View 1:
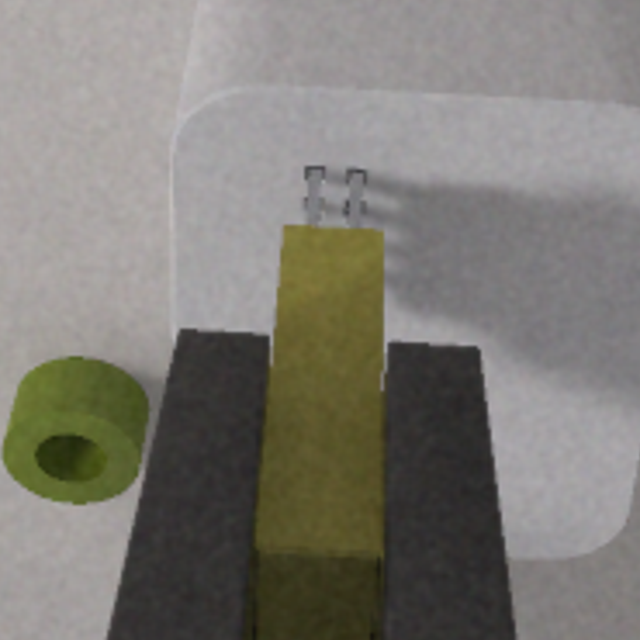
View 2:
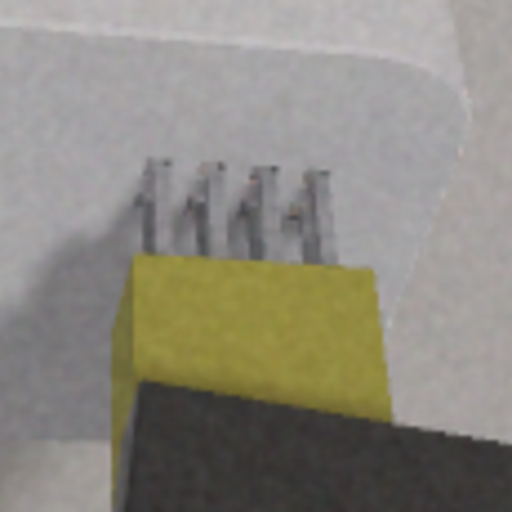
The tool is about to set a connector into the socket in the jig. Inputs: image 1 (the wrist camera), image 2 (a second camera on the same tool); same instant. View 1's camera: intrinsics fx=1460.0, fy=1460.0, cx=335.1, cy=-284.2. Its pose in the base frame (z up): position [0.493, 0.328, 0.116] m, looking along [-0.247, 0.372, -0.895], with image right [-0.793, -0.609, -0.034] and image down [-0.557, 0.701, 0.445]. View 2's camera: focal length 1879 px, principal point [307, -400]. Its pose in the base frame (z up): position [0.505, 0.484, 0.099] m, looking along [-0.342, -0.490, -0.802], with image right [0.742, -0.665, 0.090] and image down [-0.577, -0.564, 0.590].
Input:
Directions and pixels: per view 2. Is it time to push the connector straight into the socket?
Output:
Yes. It's lined up and straight, so guide it straight in.
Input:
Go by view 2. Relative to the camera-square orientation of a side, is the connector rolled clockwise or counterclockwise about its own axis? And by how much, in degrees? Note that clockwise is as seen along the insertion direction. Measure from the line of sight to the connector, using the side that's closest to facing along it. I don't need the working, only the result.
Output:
14 degrees clockwise
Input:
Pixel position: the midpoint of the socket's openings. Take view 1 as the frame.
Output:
[333, 221]
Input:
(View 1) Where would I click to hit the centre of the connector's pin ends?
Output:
[333, 221]
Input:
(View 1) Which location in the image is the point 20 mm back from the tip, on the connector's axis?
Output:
[323, 426]
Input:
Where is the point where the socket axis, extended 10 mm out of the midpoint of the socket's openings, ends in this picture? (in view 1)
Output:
[329, 315]
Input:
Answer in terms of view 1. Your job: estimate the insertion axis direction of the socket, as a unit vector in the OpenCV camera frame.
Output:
[0.03, -0.44, 0.90]
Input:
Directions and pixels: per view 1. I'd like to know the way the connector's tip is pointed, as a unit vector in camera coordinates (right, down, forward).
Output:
[0.03, -0.45, 0.89]
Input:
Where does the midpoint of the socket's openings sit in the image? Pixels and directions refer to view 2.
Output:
[231, 190]
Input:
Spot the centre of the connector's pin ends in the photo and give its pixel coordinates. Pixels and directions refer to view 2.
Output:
[235, 193]
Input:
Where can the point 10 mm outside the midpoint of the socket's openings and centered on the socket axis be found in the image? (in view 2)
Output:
[241, 329]
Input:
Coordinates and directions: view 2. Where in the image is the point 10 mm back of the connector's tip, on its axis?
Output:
[243, 332]
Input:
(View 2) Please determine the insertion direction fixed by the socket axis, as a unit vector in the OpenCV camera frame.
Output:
[-0.09, -0.59, 0.80]
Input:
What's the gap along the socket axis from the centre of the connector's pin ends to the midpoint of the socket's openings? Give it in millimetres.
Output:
0.2 mm
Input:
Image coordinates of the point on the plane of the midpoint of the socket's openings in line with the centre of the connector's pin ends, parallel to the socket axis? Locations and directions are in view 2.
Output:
[234, 190]
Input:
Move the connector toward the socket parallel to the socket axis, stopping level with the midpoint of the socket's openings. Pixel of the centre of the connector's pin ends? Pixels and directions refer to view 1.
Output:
[333, 219]
